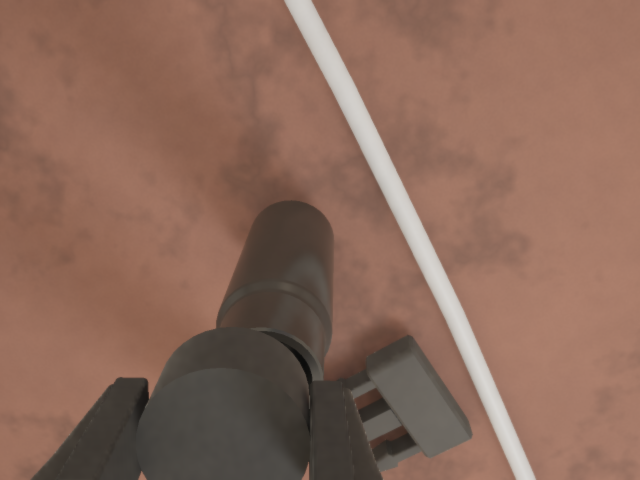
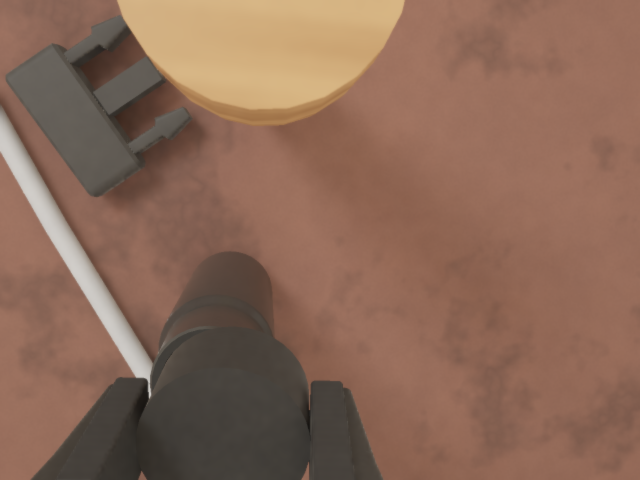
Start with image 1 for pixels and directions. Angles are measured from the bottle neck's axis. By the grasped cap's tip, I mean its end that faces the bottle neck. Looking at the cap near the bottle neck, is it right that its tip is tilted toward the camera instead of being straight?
No
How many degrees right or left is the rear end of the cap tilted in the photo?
2° right.
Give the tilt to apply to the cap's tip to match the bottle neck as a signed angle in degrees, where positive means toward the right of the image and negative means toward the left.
+2°
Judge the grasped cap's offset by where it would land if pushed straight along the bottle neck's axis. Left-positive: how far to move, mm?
-5 mm
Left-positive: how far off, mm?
5 mm
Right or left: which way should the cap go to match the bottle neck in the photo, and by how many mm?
Right, 5 mm
